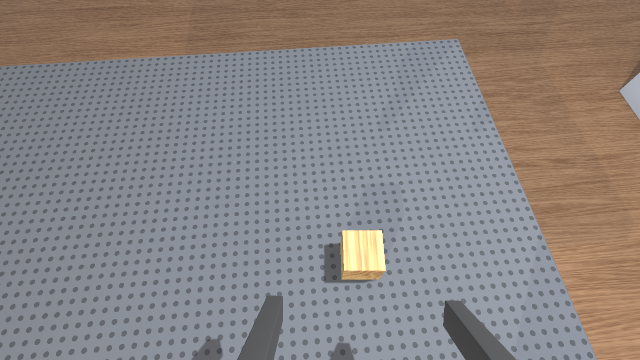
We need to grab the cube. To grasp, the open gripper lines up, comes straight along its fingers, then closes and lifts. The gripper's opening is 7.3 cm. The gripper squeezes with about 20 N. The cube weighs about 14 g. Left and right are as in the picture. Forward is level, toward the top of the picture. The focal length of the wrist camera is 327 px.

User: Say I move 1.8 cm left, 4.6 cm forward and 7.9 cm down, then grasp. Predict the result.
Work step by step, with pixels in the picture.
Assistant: Open fingertips: [273, 257] and [372, 259]
Their height above the table: 1.5 cm
Way in: a finger hits the cube at [375, 270].
Answer: A finger hits the cube on the way in.
